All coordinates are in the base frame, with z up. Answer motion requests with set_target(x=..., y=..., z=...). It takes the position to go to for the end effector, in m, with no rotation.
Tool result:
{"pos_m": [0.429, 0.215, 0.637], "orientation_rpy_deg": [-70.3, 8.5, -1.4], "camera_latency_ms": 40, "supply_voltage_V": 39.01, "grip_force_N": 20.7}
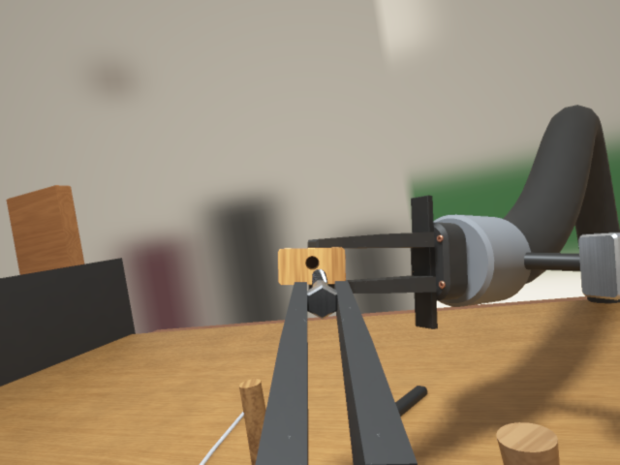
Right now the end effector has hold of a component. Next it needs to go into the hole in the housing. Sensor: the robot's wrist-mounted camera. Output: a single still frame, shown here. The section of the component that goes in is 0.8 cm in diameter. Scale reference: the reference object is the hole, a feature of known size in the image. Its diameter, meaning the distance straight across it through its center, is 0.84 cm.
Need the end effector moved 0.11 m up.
set_target(x=0.429, y=0.215, z=0.747)
